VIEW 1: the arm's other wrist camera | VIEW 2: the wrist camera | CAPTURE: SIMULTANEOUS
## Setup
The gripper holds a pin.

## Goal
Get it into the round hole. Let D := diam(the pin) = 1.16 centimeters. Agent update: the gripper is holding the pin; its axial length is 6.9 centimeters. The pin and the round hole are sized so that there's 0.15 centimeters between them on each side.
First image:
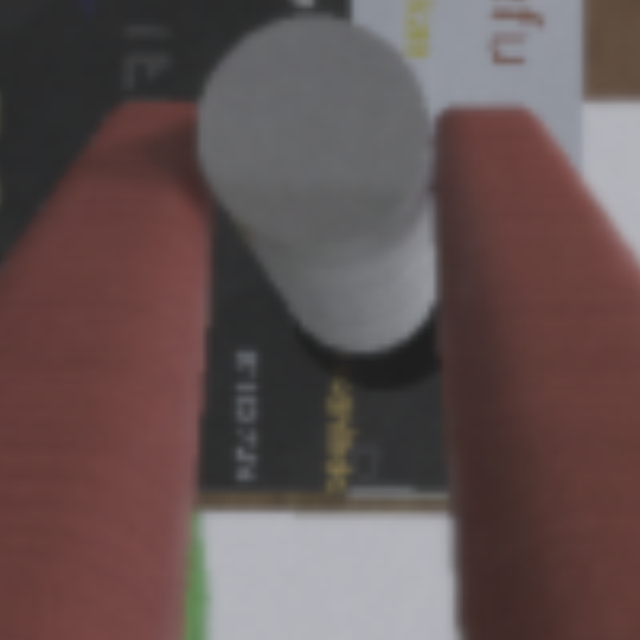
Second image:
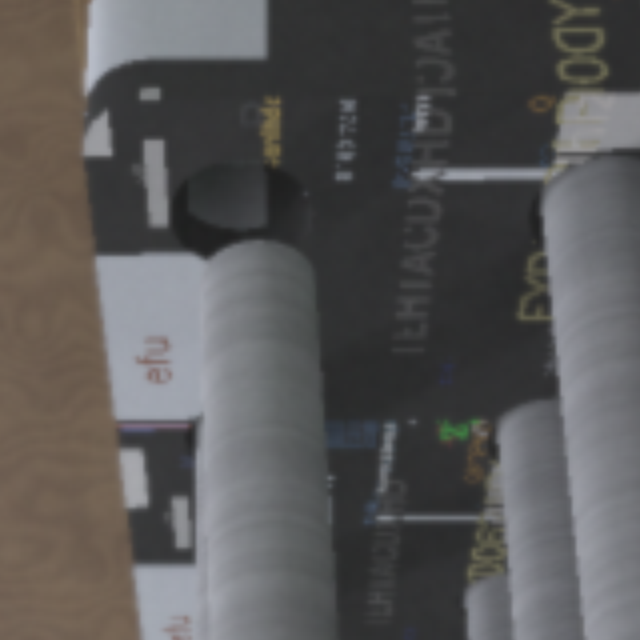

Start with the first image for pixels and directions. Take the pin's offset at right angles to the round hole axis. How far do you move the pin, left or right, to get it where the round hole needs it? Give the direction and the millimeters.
2 mm right
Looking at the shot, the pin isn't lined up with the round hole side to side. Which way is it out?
Left
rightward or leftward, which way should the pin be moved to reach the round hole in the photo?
rightward
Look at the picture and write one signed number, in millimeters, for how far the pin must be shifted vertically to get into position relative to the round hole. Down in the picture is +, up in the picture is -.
+1 mm
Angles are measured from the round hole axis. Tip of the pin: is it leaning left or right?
Right.
